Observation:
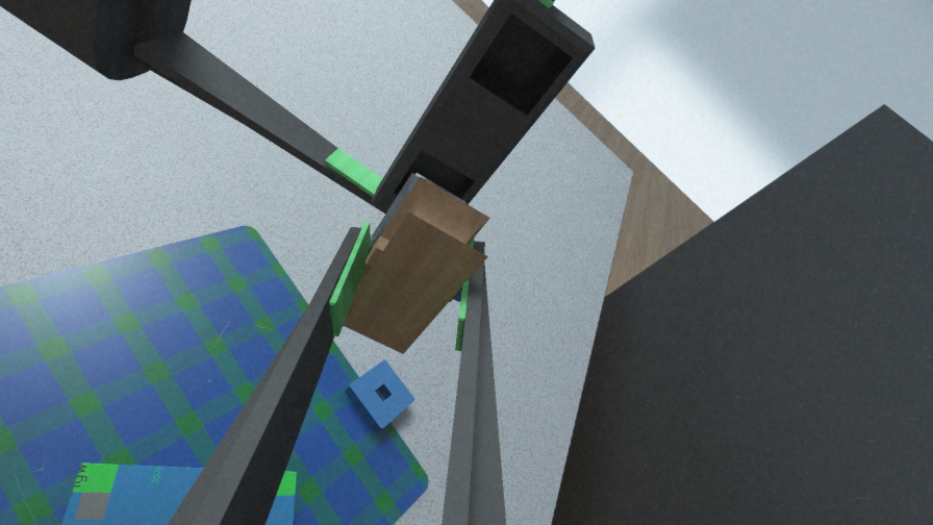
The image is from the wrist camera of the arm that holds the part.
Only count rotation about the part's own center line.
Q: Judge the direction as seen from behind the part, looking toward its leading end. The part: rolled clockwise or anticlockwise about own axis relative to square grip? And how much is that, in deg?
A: 27.8 degrees clockwise
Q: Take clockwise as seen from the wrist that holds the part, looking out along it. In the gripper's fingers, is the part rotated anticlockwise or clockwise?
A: Clockwise
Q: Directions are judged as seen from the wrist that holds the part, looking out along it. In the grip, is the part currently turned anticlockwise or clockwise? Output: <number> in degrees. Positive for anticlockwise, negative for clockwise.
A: -27.8
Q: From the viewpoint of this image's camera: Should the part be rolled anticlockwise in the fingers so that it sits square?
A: Yes
